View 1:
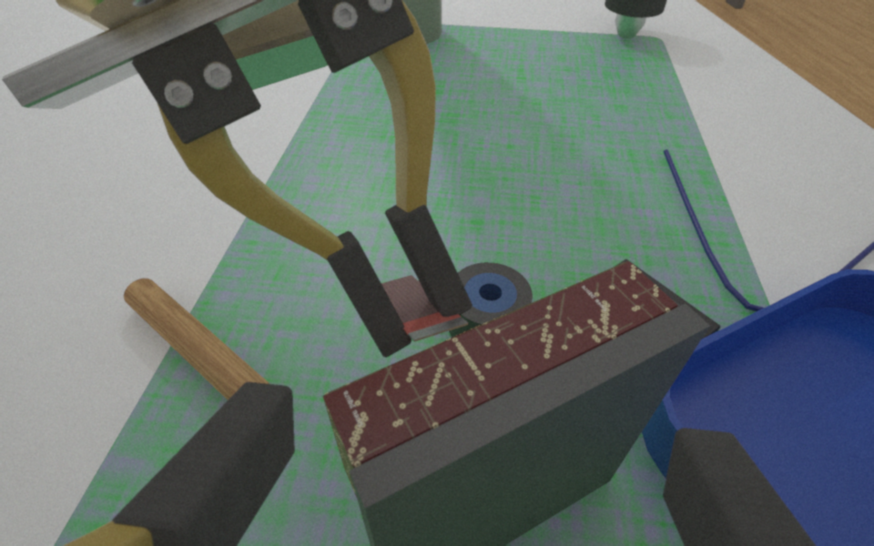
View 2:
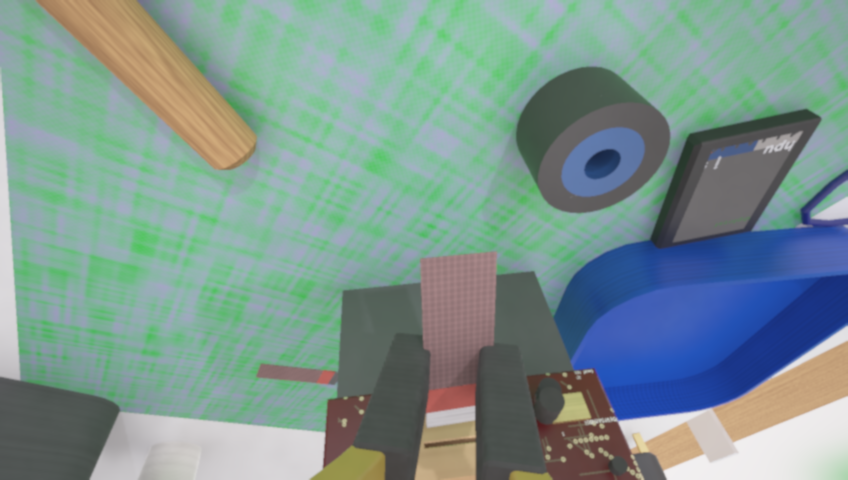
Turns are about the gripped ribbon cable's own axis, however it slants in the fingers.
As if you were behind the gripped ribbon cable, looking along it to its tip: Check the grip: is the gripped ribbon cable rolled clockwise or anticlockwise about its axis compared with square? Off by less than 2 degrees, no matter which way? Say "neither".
Anticlockwise

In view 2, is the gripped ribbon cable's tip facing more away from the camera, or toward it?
Away
